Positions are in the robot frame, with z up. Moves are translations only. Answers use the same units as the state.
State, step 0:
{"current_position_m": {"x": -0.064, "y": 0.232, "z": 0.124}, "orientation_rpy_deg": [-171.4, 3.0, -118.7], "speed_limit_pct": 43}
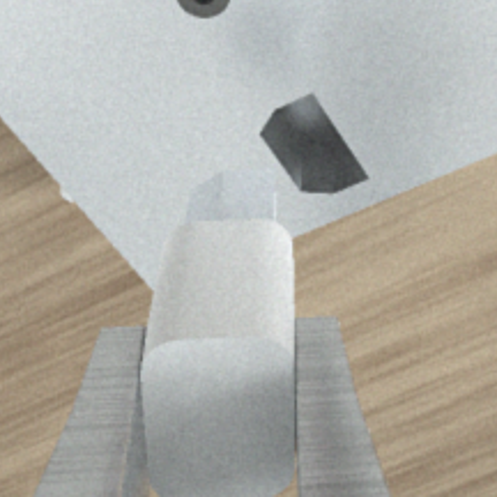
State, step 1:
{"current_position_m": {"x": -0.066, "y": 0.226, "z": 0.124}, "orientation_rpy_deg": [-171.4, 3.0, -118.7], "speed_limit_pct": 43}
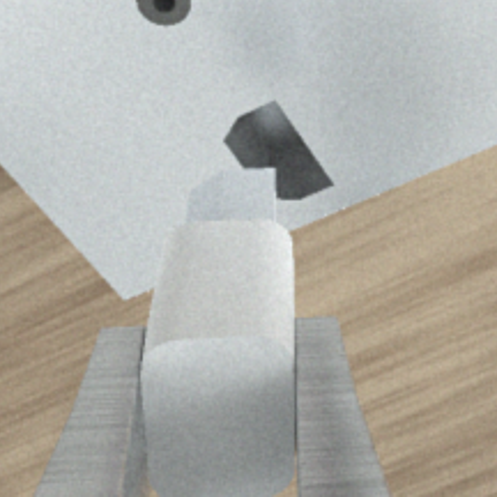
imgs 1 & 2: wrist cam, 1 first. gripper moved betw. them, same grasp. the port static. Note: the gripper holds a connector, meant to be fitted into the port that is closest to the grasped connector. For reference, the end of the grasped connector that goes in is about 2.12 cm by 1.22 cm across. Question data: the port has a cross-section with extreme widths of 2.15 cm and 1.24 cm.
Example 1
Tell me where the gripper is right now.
{"x": -0.066, "y": 0.226, "z": 0.124}

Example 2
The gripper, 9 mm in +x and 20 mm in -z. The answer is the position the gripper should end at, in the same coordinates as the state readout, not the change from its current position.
{"x": -0.057, "y": 0.226, "z": 0.104}

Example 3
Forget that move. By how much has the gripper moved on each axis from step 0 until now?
{"x": -0.002, "y": -0.006, "z": 0.000}
